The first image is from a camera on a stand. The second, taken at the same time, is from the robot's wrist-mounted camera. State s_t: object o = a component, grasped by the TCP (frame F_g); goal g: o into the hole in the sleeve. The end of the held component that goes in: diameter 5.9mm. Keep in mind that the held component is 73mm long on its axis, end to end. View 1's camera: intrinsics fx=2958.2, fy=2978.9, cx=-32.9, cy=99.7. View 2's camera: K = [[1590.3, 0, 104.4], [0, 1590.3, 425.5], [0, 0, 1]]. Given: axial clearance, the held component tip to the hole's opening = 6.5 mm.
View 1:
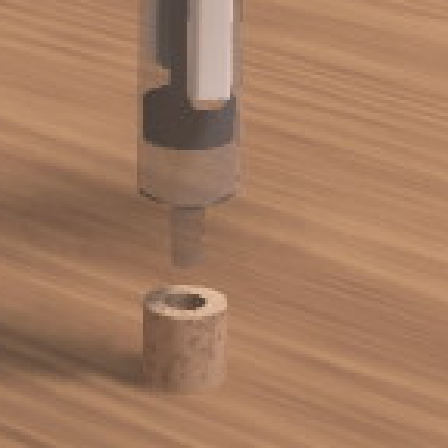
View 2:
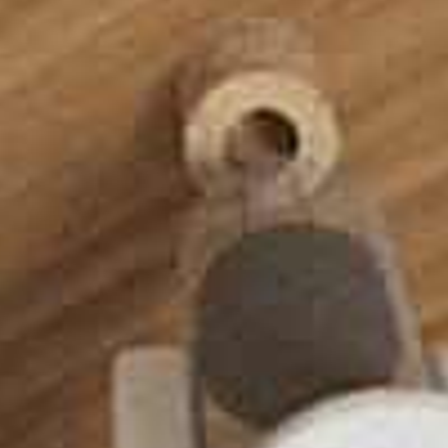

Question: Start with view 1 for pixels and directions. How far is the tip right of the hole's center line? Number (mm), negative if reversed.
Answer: 0.0
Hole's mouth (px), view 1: (185, 301)
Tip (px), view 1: (186, 263)
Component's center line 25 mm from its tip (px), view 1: (189, 115)
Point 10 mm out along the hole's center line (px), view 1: (186, 243)
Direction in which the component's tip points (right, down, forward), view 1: [0.01, 0.94, 0.33]
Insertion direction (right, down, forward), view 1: [0.01, 0.94, 0.33]
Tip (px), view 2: (267, 177)
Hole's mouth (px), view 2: (261, 144)
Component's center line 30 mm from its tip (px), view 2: (303, 369)
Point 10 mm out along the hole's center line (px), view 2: (271, 195)
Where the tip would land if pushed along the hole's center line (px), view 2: (261, 144)
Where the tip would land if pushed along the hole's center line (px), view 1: (185, 301)
